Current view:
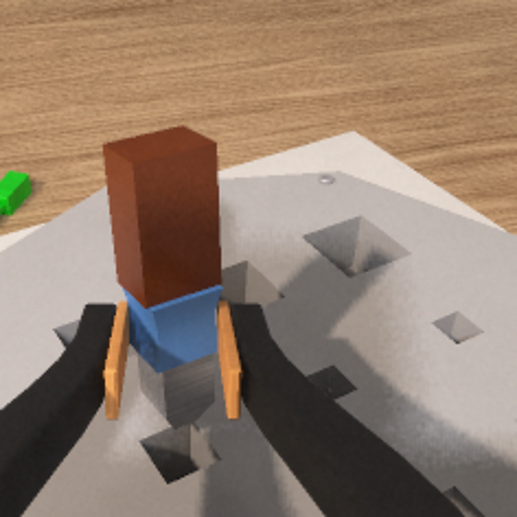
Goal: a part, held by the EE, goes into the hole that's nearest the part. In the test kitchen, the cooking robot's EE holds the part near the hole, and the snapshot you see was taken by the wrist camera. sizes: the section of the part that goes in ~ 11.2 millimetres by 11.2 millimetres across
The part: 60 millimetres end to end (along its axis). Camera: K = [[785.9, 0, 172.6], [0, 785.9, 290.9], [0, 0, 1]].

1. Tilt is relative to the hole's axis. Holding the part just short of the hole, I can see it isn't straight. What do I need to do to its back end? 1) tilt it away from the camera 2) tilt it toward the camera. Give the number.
2

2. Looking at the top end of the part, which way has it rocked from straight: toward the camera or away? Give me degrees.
Away from the camera, 10°

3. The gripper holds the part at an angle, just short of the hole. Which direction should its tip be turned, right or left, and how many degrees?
Left, 3 degrees

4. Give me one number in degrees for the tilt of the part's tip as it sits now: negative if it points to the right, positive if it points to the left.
-3°

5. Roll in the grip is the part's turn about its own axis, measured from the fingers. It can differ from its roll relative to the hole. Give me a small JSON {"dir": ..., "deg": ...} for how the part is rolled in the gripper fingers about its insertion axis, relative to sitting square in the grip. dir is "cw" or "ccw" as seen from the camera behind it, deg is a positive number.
{"dir": "ccw", "deg": 29}

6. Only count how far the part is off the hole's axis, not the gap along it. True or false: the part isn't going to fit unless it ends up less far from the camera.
True

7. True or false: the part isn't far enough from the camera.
False
